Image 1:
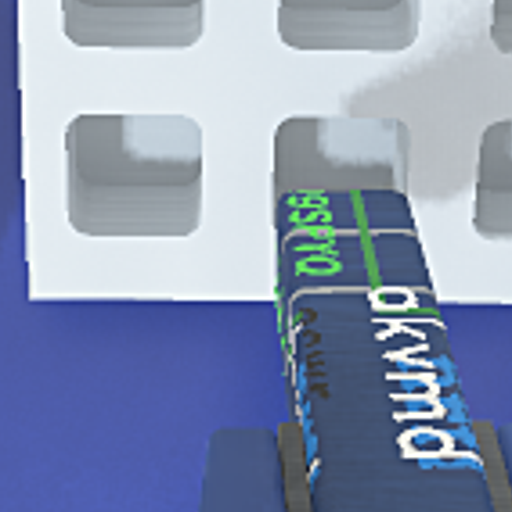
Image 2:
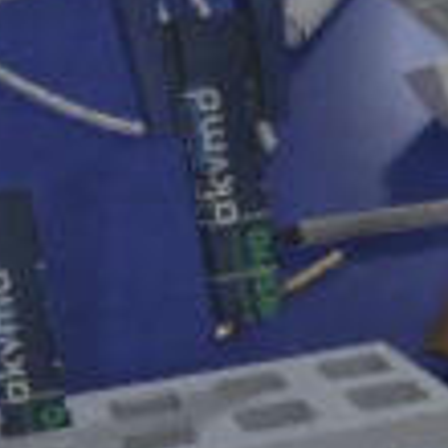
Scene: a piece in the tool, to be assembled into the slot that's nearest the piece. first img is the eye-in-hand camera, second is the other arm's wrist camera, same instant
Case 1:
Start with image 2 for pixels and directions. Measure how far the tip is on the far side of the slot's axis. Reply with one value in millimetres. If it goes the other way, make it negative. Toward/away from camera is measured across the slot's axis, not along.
1
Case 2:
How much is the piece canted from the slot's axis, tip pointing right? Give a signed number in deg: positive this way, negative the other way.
1
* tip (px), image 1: (341, 248)
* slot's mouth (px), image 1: (340, 178)
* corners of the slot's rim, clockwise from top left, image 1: (275, 116), (412, 118), (403, 239), (270, 237)
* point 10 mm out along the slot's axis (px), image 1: (346, 211)
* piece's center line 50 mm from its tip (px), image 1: (384, 480)
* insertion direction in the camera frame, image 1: [0.01, -0.49, 0.87]
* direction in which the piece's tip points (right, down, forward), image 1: [-0.01, -0.49, 0.87]
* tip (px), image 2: (245, 312)
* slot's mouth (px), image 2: (250, 385)
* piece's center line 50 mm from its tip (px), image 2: (216, 119)
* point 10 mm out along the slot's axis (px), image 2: (245, 348)
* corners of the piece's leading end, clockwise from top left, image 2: (208, 311), (269, 300), (284, 312), (220, 324)
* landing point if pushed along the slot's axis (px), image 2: (254, 384)
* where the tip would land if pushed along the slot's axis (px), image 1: (330, 182)
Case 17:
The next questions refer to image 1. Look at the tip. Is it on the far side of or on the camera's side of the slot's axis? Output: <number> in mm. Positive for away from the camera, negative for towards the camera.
0
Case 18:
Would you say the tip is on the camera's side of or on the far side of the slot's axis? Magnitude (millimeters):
0 mm
